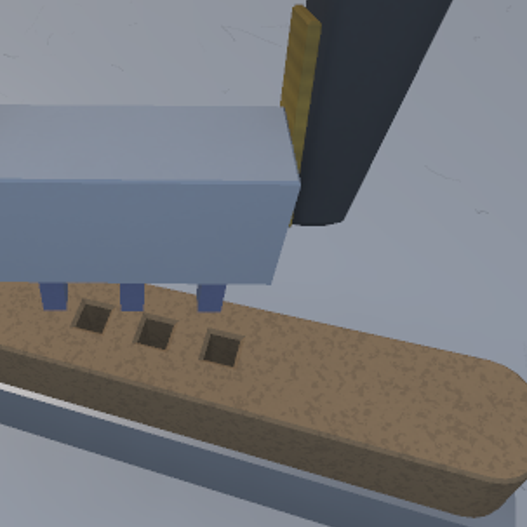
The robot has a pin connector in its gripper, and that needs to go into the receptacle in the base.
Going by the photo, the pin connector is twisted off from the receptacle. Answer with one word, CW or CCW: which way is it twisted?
CCW
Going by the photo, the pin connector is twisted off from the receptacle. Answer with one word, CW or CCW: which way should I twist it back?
CW
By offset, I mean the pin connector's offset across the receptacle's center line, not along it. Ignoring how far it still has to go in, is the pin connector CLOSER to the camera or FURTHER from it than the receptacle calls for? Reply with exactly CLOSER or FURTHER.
CLOSER
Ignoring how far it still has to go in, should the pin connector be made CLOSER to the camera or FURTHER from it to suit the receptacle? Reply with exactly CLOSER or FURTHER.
FURTHER
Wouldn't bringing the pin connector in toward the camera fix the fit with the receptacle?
No
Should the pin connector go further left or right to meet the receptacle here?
right
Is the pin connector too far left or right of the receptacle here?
left
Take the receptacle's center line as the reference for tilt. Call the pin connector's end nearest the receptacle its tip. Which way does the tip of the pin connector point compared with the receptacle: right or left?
Left
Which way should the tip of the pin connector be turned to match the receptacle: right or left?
Right
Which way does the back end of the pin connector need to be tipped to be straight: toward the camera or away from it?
The back end needs to be tipped away from the camera.
